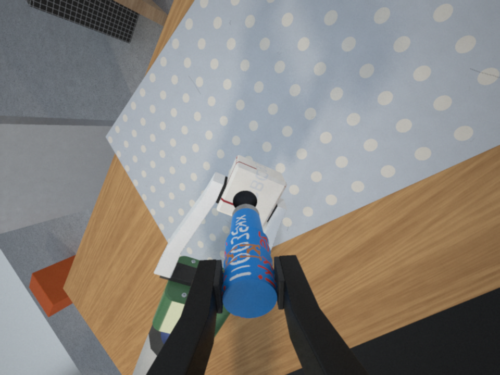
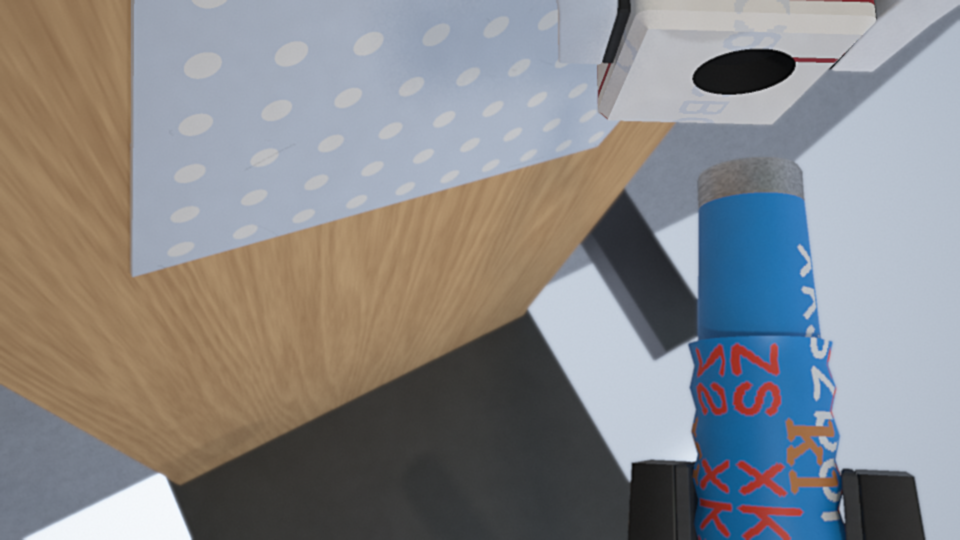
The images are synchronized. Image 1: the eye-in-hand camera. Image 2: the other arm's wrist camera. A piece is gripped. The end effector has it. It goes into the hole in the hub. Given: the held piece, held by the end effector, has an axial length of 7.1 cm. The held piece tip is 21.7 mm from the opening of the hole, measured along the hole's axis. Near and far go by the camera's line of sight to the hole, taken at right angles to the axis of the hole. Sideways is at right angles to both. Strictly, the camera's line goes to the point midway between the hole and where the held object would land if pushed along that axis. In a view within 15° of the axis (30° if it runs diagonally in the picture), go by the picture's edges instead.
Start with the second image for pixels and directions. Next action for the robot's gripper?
It's lined up and straight, so slide it straight in.

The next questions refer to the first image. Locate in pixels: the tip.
(245, 215)

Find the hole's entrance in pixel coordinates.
(245, 201)

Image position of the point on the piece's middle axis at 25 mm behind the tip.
(246, 236)

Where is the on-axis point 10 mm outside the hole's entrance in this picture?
(245, 207)

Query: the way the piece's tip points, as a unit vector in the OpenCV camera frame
[-0.04, -0.41, 0.91]

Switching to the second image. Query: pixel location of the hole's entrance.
(742, 73)

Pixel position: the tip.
(748, 173)

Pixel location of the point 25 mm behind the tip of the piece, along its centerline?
(755, 297)

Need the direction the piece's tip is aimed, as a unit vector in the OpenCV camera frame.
[0.03, -0.98, 0.21]

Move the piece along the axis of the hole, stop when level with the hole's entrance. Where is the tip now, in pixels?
(742, 73)

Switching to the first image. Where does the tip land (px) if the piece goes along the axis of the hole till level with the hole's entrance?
(245, 201)
